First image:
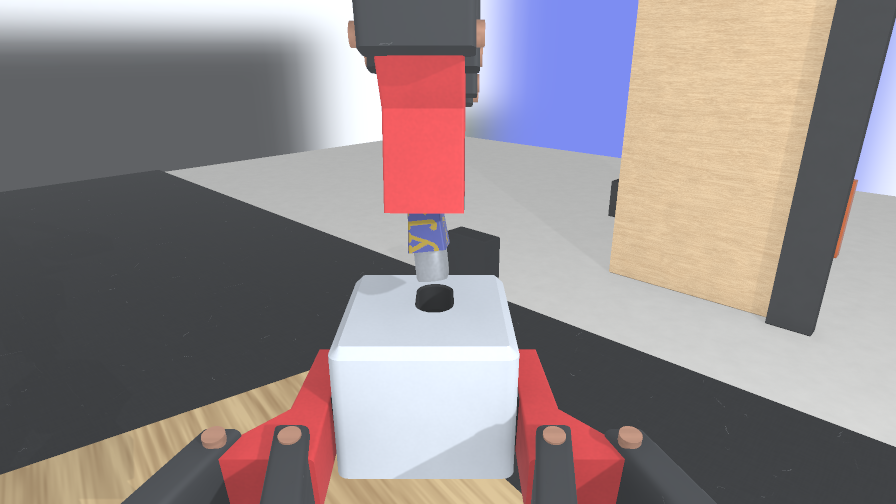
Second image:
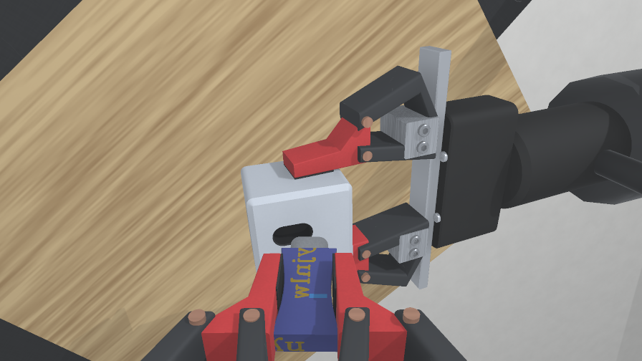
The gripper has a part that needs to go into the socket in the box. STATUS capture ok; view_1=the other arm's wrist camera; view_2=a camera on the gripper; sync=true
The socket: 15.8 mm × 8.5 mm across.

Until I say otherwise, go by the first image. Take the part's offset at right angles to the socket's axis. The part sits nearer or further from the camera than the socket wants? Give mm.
Nearer, 5.2 mm.
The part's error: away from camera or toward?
Toward the camera.
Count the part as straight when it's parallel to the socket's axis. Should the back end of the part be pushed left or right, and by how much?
Right, 5°
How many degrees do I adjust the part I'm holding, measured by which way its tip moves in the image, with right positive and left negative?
-5°
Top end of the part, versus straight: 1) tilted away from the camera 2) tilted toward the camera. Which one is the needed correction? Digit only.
2
